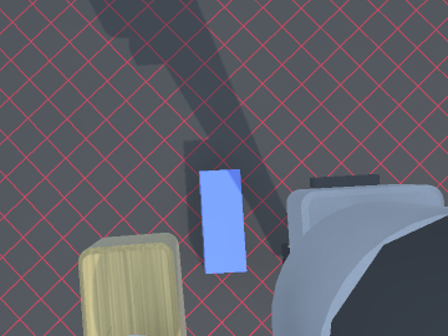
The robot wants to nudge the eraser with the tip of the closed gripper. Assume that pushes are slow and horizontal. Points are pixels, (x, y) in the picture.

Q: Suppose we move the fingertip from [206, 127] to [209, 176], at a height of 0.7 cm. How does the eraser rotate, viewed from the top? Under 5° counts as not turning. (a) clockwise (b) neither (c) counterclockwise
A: b
